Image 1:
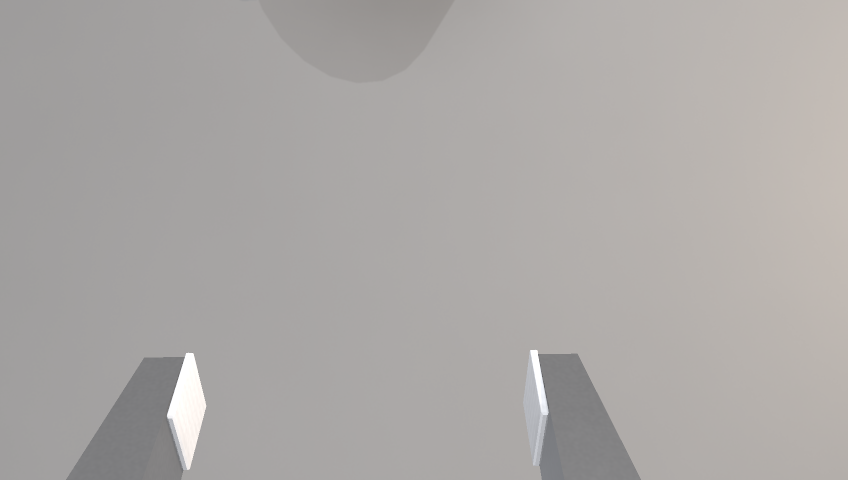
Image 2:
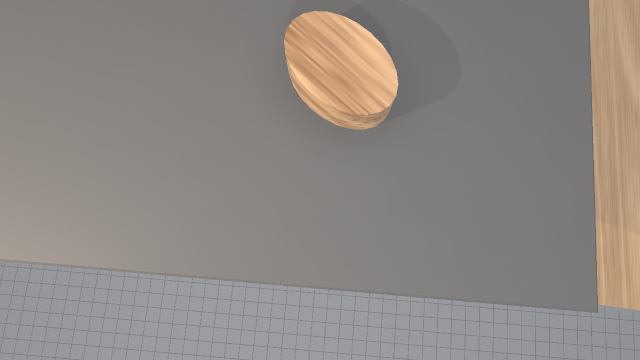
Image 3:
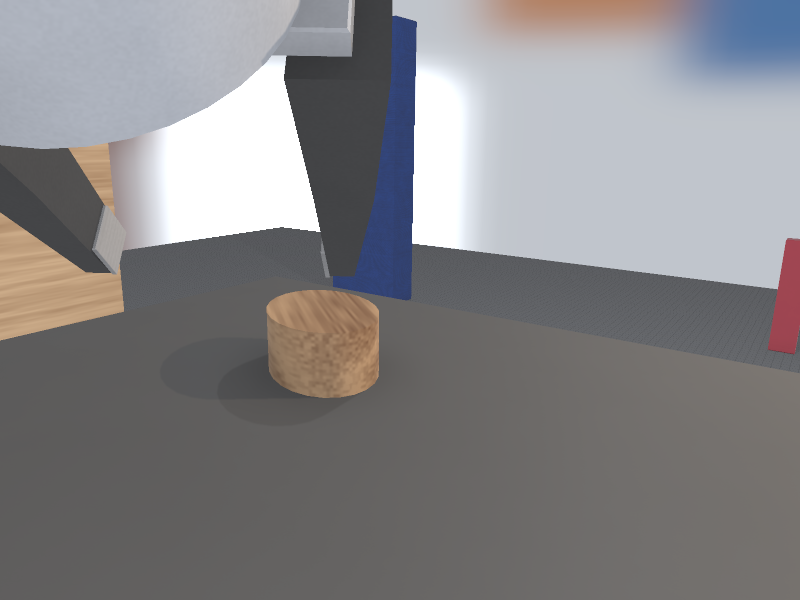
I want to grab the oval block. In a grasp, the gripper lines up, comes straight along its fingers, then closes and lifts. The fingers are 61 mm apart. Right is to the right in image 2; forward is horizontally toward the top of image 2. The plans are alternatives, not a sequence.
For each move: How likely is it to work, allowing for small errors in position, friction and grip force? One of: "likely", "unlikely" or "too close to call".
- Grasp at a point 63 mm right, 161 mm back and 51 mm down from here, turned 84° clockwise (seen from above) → unlikely
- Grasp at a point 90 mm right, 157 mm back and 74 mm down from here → unlikely
